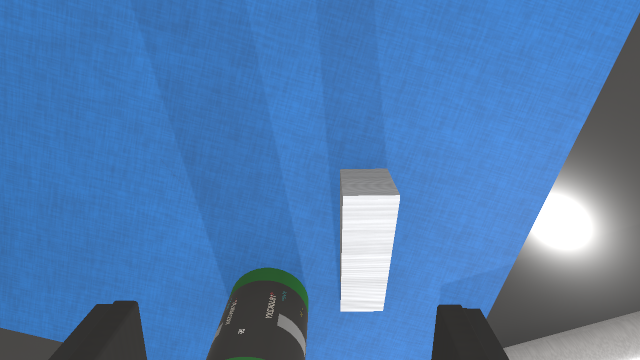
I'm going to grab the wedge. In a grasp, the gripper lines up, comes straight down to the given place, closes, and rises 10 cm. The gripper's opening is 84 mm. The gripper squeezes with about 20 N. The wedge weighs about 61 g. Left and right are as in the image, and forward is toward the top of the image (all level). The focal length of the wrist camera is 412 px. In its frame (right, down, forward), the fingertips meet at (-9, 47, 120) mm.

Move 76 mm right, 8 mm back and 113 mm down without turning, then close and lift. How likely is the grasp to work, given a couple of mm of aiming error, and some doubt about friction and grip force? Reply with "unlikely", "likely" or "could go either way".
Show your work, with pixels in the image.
Open fingertips: (367, 212) and (518, 214)
Their height above the table: 24 mm
Way in: a finger hits the wedge at (360, 204).
Answer: unlikely
